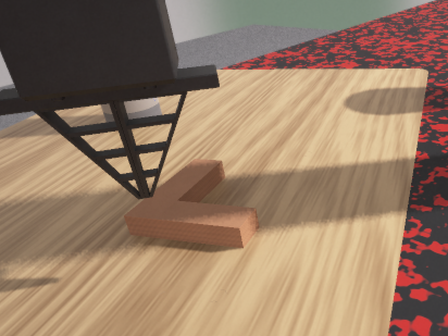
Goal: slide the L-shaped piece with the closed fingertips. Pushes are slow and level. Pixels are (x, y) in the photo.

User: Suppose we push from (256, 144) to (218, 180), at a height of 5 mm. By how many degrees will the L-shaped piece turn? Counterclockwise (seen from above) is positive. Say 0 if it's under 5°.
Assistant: 0
